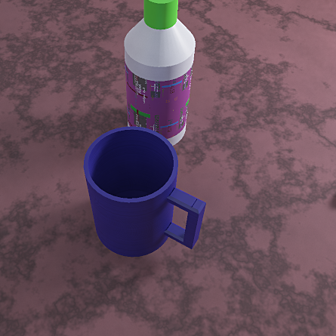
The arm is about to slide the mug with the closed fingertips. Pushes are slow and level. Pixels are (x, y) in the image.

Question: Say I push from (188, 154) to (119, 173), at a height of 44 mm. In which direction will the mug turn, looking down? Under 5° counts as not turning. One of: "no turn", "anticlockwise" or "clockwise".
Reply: anticlockwise
